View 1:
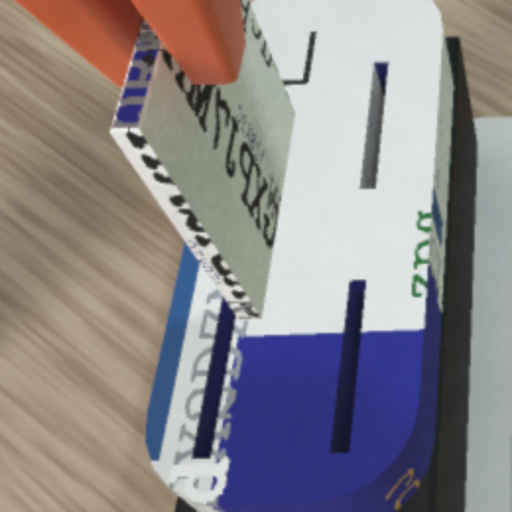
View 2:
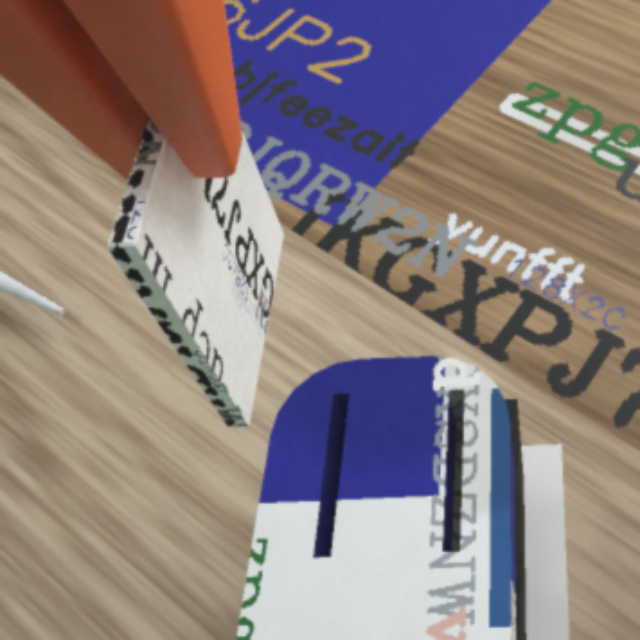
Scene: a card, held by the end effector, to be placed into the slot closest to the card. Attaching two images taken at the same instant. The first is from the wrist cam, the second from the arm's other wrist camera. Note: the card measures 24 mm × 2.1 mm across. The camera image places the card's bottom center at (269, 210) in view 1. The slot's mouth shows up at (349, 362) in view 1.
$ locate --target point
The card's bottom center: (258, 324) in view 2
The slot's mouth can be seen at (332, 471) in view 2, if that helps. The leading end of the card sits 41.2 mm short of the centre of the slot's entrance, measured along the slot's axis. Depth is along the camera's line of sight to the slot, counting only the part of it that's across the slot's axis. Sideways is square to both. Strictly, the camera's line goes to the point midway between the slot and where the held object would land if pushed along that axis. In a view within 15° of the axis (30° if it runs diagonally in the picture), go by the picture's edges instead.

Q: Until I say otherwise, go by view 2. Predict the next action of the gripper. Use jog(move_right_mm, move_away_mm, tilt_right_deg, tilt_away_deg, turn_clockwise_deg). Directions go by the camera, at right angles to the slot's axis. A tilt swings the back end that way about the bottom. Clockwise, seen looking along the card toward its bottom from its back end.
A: jog(0.0, 0.0, 0, 0, 0)
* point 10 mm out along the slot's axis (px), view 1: (333, 332)
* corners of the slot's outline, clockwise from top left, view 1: (349, 280), (366, 279), (349, 452), (329, 453)
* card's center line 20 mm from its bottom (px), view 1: (209, 94)
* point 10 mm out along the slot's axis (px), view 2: (317, 442)
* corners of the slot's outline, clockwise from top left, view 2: (333, 394), (349, 393), (331, 557), (312, 558)
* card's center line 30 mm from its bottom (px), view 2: (165, 141)
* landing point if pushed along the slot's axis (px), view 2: (332, 470)
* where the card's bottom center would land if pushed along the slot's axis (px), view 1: (349, 362)
